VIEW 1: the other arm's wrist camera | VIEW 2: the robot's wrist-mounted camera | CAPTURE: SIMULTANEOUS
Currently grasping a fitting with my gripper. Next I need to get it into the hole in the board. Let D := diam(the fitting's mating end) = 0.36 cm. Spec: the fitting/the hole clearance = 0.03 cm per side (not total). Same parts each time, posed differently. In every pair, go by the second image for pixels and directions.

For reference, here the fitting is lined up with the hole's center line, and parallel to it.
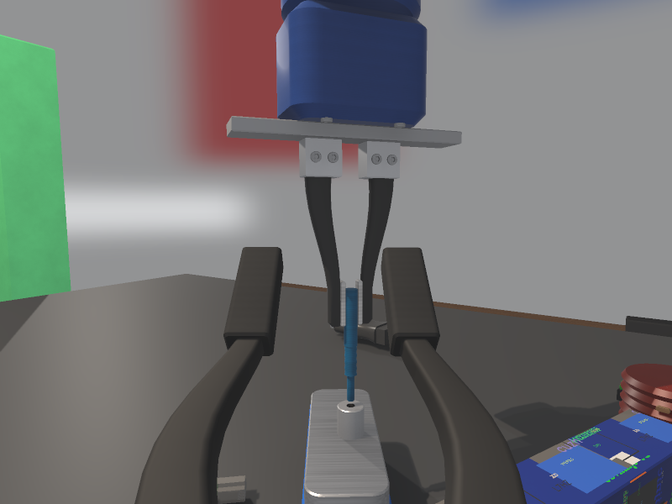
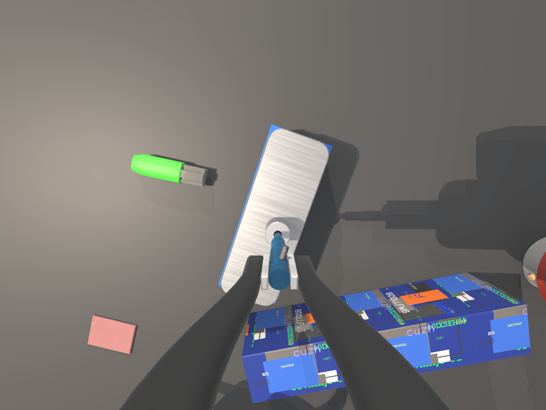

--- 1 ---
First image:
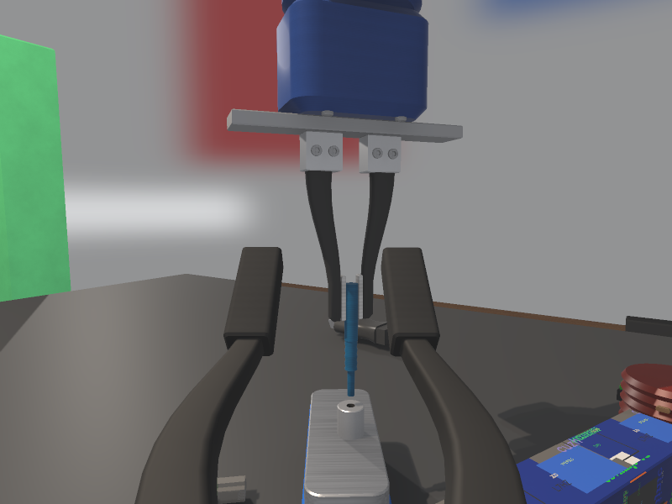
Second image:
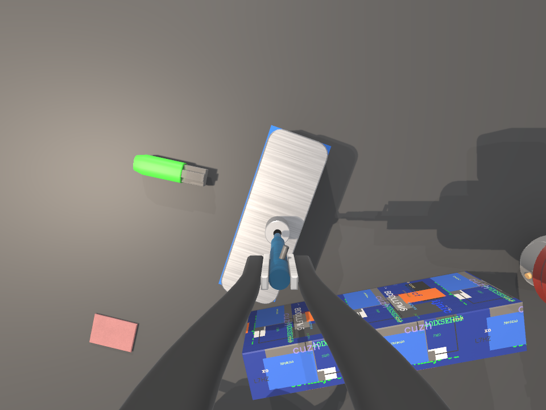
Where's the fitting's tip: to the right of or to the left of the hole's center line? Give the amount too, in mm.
0.0 mm
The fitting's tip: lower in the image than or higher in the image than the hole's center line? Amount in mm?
Lower, 0.2 mm
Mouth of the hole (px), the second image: [277, 233]
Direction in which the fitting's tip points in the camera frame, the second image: [0.00, -0.13, 0.99]

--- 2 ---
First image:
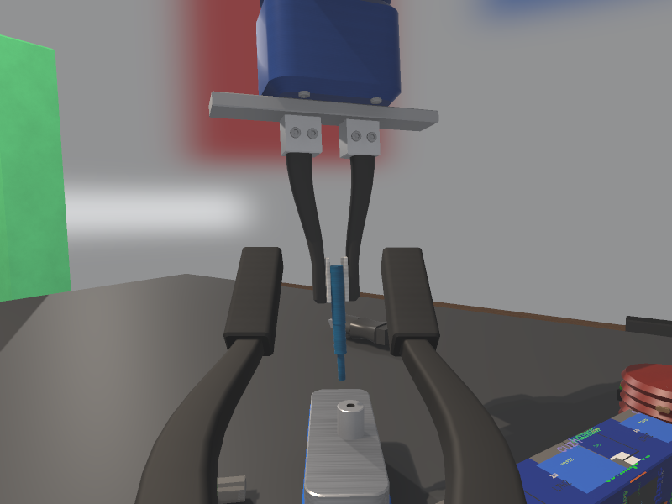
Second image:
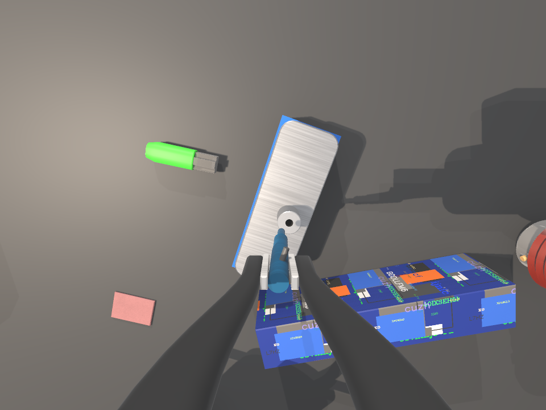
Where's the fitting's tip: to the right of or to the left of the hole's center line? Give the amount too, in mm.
Left, 4.6 mm
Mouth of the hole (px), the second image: [289, 223]
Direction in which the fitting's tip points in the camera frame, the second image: [0.04, -0.19, 0.98]
